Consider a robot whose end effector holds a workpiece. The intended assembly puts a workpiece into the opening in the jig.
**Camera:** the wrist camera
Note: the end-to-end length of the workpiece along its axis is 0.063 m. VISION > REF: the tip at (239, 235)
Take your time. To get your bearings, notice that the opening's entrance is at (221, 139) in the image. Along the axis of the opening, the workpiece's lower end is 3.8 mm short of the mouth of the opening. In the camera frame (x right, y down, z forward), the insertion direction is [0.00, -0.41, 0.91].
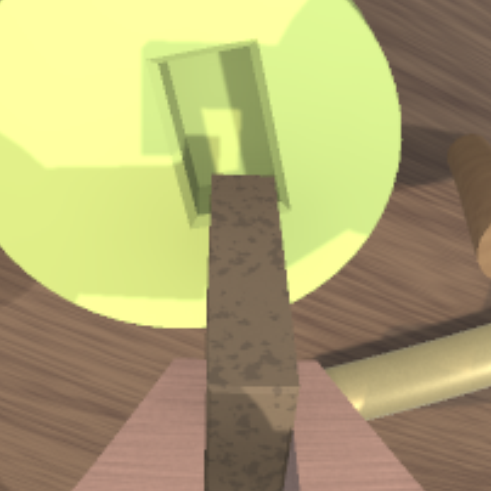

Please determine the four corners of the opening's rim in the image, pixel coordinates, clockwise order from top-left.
(157, 66), (249, 49), (281, 206), (197, 220)
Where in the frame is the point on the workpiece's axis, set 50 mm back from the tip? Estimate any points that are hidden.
(244, 398)
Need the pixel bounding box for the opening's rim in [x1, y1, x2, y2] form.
[157, 49, 281, 220]
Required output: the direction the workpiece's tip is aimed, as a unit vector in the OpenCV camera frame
[0.00, -0.41, 0.91]
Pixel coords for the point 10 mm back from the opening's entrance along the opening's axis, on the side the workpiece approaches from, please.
(221, 162)
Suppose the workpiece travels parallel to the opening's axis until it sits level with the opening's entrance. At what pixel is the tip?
(238, 226)
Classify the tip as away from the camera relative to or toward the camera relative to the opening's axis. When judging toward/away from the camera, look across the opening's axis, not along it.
Away
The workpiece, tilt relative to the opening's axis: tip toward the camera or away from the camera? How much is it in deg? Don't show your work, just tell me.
0°
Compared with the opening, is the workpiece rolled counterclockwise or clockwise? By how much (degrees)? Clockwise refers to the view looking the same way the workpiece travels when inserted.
Clockwise, 14°
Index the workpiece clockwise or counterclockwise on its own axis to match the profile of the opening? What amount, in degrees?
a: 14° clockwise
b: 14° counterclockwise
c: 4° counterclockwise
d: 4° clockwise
b
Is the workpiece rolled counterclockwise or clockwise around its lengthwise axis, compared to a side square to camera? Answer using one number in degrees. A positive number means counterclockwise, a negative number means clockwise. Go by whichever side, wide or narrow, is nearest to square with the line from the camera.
-5
